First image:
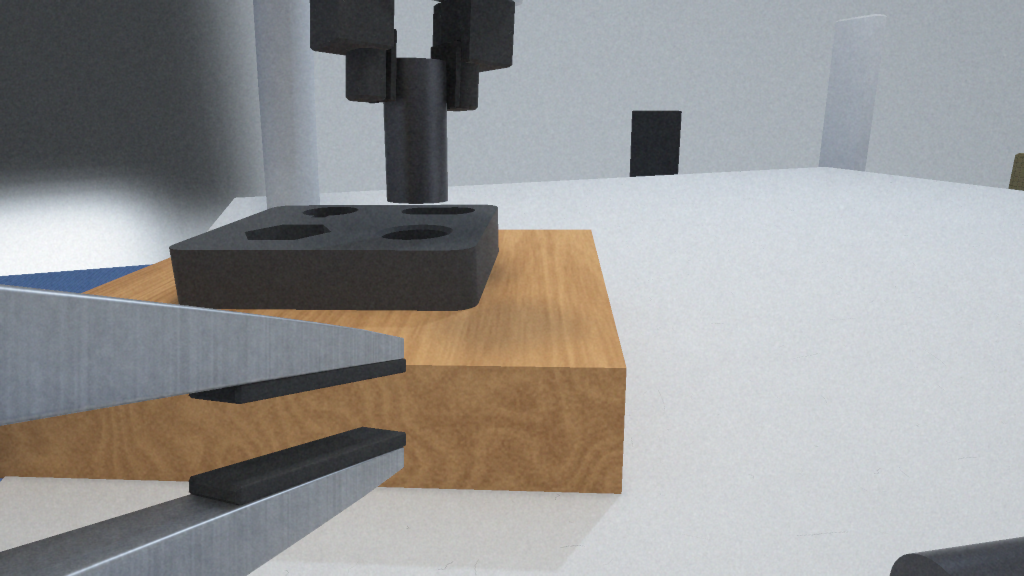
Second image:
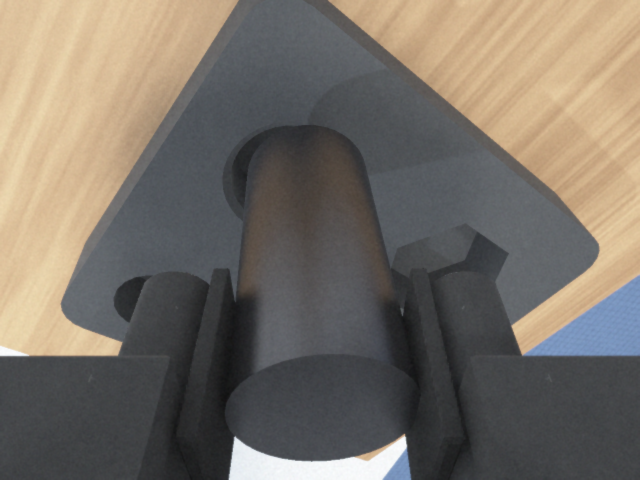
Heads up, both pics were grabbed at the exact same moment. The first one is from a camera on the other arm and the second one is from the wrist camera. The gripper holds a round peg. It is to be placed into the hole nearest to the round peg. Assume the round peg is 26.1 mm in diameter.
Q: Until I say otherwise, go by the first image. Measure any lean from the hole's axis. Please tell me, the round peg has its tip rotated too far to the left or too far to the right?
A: Too far to the left.

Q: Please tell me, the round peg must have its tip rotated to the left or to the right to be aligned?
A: To the right.

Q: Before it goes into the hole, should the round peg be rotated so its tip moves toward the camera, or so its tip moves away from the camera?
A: It should be rotated so its tip moves away from the camera.

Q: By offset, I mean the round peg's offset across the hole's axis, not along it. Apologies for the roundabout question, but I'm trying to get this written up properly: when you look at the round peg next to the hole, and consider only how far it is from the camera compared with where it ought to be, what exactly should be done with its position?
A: Move it farther from the camera

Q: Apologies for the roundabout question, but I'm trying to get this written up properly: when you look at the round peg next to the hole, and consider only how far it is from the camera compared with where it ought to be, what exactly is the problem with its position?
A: It's too close to the camera

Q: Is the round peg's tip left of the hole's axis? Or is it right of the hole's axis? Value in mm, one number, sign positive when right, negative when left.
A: 2

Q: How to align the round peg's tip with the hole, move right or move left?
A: left
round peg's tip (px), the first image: (417, 200)
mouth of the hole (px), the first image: (415, 231)
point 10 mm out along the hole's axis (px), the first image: (413, 209)
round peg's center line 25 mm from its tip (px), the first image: (416, 140)
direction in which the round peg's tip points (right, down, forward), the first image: [-0.01, 0.97, 0.24]
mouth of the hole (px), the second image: (290, 183)
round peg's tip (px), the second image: (307, 179)
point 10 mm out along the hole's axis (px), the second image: (293, 205)
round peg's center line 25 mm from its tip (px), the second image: (312, 255)
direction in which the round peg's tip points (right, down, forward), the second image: [-0.06, -0.64, 0.76]
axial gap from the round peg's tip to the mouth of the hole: 16 mm
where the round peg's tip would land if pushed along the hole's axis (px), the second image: (301, 144)
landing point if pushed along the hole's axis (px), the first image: (419, 236)

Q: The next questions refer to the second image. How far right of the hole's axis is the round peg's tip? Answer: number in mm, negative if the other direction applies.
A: 4

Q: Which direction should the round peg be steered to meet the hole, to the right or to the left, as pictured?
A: It should be steered to the left.
